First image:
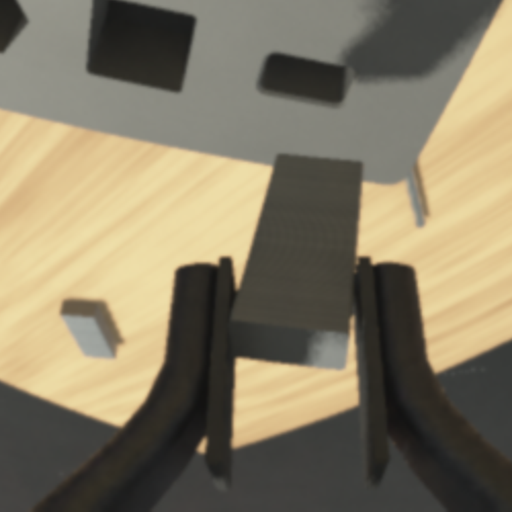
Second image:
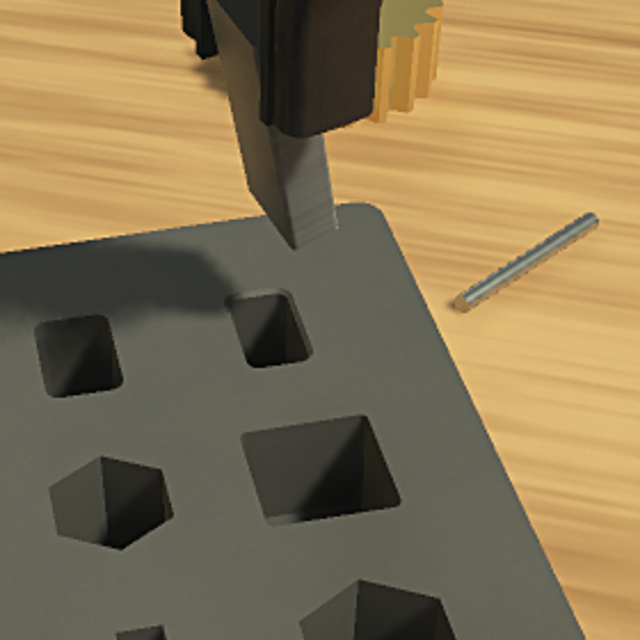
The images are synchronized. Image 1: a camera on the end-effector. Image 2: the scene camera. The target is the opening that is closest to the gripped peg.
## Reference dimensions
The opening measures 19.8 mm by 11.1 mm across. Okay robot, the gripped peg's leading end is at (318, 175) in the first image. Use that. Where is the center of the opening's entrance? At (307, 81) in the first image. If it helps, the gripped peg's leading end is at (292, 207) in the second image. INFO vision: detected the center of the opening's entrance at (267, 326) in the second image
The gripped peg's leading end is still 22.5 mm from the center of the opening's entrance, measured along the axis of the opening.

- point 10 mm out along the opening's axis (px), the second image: (268, 282)
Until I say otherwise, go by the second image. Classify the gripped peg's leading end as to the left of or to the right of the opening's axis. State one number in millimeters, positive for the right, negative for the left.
3.9
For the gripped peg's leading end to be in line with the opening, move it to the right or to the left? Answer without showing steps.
left
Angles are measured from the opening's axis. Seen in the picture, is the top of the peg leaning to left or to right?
left
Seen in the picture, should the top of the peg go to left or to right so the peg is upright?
right
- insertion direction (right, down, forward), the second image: [0.04, 0.67, 0.74]
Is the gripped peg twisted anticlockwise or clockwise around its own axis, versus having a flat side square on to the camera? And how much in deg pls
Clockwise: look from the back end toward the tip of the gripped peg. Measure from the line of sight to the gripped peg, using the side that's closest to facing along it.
anticlockwise, 20 degrees
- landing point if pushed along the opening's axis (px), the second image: (289, 311)
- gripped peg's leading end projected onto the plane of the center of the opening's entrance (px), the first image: (316, 99)
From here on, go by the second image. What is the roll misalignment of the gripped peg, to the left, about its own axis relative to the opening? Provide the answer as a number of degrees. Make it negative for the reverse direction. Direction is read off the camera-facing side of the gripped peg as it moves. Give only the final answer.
-14
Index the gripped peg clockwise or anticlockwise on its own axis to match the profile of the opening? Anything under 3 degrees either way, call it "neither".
clockwise
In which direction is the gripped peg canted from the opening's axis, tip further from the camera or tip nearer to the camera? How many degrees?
further, 14 degrees
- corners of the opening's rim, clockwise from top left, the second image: (226, 297), (285, 288), (311, 357), (249, 366)
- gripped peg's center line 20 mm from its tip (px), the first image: (307, 239)
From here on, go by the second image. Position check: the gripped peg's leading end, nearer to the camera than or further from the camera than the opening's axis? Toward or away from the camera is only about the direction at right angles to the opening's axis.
further
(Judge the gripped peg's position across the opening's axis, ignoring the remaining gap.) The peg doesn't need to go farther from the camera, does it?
No, it doesn't.
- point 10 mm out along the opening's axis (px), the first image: (308, 112)
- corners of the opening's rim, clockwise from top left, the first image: (269, 52), (358, 71), (342, 107), (257, 90)
